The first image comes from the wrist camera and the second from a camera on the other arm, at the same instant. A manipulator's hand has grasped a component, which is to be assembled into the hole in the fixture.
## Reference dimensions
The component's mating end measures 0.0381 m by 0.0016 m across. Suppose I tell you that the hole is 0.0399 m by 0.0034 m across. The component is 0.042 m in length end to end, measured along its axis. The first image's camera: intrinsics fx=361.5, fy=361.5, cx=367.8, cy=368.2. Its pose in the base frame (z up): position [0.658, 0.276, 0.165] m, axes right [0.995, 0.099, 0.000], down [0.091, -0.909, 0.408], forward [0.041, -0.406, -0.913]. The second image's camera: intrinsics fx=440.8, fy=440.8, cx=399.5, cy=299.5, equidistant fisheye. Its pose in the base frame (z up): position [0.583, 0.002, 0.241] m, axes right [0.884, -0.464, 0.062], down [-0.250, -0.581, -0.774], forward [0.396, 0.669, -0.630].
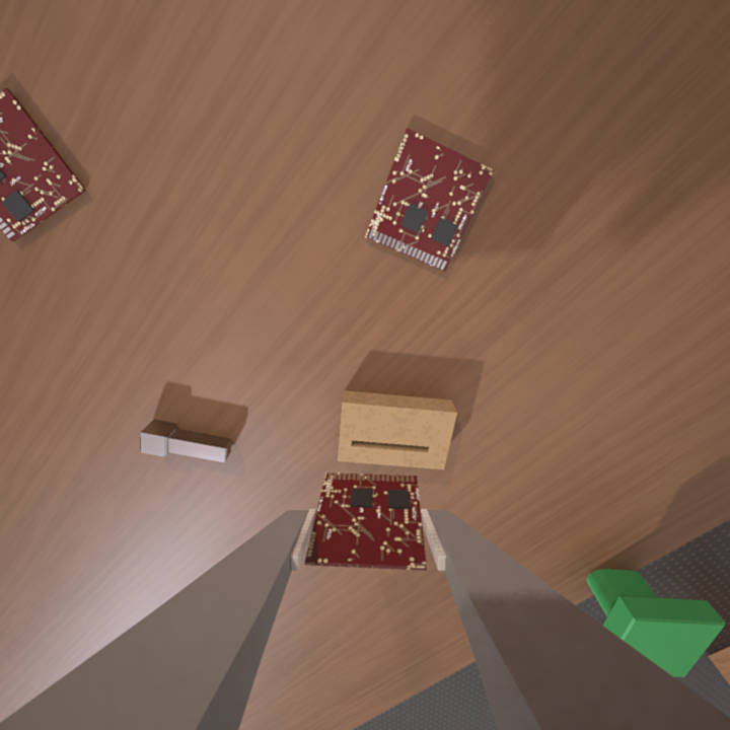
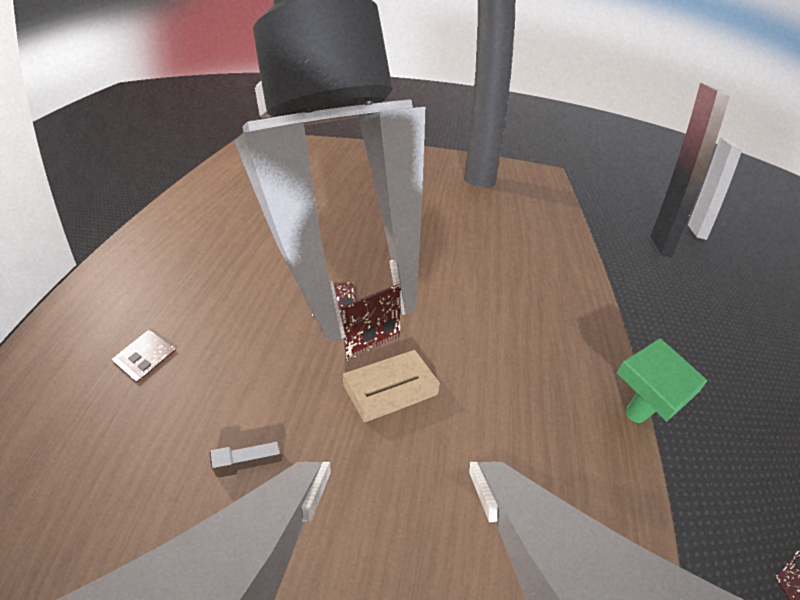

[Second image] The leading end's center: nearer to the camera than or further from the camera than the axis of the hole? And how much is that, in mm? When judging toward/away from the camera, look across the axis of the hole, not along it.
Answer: 2.1 mm further

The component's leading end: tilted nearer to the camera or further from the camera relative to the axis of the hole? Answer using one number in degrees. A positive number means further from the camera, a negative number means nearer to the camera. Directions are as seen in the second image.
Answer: 1

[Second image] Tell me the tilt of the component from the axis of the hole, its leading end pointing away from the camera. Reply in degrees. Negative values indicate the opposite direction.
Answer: 1

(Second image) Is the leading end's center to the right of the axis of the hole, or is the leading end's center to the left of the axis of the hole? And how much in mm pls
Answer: 13.8 mm left

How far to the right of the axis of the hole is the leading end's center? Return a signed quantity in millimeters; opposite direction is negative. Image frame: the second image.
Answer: -13.8

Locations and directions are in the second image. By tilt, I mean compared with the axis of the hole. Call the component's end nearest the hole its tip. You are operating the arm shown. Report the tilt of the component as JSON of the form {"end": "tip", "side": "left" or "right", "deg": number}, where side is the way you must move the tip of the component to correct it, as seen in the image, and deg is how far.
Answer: {"end": "tip", "side": "left", "deg": 3}

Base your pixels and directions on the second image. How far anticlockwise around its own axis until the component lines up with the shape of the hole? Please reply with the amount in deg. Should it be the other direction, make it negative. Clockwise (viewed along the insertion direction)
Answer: -6

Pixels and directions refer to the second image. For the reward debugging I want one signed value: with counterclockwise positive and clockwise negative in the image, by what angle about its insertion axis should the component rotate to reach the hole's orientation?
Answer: -6°

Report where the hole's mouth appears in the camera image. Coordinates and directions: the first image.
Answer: [390, 446]

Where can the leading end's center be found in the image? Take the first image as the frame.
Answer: [371, 475]

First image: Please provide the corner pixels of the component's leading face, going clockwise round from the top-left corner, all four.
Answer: [325, 472], [416, 475], [416, 478], [326, 475]

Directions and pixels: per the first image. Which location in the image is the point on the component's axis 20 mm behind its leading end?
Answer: [368, 511]

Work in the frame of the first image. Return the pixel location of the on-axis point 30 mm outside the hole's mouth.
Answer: [394, 488]

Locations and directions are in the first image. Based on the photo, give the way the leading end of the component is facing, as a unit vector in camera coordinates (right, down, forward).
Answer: [0.05, -0.40, 0.92]

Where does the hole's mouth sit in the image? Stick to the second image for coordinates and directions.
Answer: [392, 385]

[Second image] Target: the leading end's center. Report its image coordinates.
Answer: [373, 347]

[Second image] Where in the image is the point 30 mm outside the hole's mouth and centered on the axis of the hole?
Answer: [395, 354]

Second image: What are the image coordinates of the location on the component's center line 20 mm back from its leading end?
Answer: [372, 324]

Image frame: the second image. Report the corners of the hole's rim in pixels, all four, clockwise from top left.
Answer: [364, 393], [417, 374], [419, 377], [366, 396]

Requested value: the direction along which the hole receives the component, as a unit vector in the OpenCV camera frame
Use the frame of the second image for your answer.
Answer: [-0.06, 0.77, 0.63]

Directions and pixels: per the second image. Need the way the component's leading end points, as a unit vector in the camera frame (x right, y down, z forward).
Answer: [-0.02, 0.76, 0.65]

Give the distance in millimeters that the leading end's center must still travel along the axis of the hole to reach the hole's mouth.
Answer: 32.9 mm

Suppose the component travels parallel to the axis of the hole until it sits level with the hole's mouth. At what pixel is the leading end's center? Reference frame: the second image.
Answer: [372, 381]

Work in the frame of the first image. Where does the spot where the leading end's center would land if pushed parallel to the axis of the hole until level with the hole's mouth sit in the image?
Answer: [370, 431]

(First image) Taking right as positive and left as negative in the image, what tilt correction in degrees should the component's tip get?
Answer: -3°

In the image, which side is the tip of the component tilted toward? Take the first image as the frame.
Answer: Right
